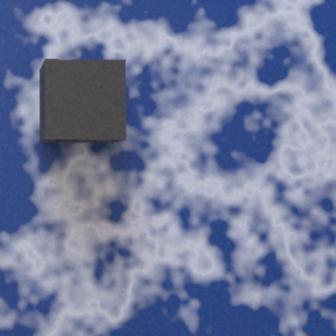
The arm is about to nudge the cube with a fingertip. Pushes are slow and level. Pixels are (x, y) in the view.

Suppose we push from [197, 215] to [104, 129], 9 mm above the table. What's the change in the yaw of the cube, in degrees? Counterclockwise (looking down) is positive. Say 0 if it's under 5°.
0
